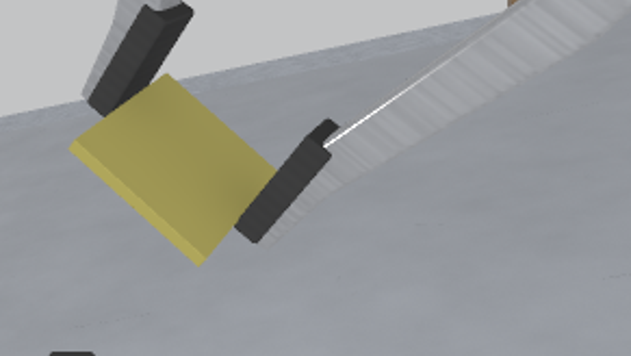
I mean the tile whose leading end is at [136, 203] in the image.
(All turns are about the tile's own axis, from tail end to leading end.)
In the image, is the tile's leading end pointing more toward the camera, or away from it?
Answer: toward

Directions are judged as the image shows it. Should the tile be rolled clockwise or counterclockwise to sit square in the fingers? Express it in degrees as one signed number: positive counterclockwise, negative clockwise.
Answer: +4

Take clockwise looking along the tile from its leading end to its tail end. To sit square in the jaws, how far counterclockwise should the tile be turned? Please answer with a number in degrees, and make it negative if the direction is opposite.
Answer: +4
